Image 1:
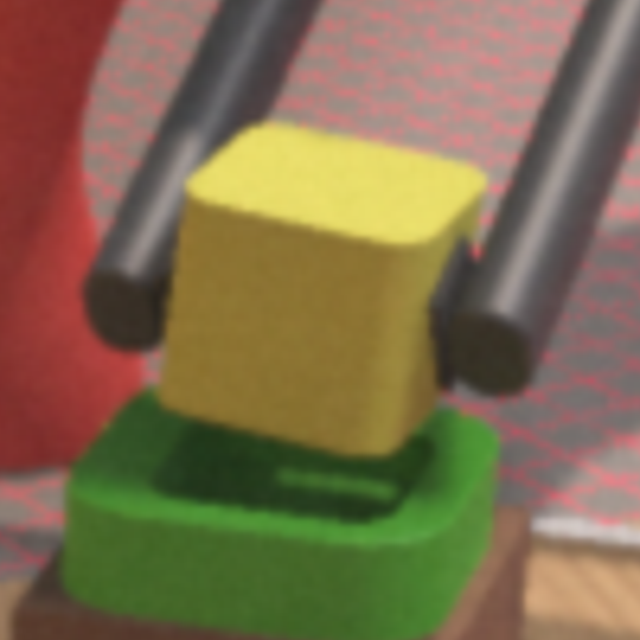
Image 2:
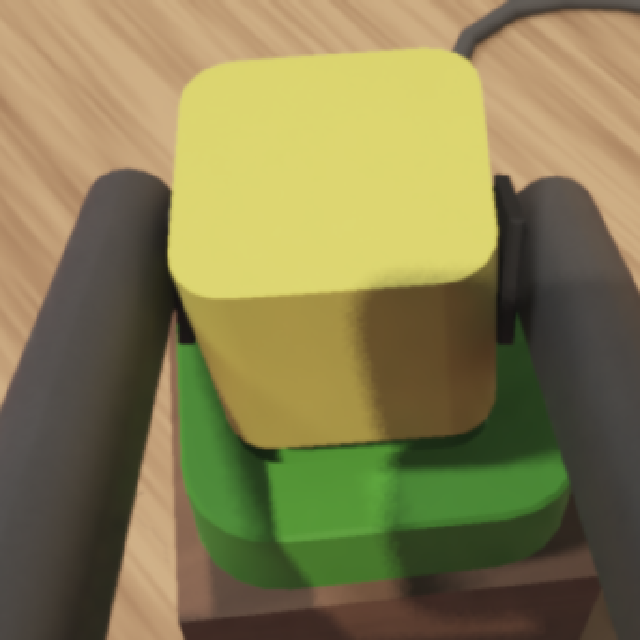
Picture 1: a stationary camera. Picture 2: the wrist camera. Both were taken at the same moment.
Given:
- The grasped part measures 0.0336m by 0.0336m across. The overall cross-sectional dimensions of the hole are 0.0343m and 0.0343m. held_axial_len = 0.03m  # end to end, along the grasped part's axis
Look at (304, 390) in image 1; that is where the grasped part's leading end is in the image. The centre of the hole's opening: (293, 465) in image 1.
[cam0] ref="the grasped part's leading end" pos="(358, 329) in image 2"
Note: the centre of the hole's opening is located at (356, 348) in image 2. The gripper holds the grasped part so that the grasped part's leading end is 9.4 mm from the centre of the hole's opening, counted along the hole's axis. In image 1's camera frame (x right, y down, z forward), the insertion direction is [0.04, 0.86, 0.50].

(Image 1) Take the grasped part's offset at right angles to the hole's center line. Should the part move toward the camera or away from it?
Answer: toward

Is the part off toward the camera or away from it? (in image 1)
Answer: away

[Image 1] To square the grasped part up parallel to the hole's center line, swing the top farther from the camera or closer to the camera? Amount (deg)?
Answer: farther, 1°

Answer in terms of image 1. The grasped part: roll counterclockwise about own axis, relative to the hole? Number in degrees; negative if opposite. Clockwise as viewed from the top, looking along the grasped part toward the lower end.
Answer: -5

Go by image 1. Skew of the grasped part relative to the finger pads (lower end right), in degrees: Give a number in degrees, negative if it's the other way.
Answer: -7

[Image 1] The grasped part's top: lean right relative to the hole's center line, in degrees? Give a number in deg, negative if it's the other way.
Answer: 5

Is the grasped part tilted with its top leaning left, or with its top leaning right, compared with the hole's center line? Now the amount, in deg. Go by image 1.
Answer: right, 5°
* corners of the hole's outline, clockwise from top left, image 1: (206, 404), (448, 434), (387, 529), (136, 495)
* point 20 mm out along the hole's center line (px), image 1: (302, 326)
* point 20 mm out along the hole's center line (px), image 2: (354, 253)
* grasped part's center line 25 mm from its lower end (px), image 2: (336, 196)
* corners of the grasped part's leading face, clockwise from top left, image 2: (232, 237), (478, 219), (499, 432), (225, 451)
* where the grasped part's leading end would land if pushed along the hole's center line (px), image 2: (359, 370)
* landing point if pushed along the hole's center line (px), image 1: (300, 454)

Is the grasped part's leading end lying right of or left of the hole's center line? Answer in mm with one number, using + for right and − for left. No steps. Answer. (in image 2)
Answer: 0
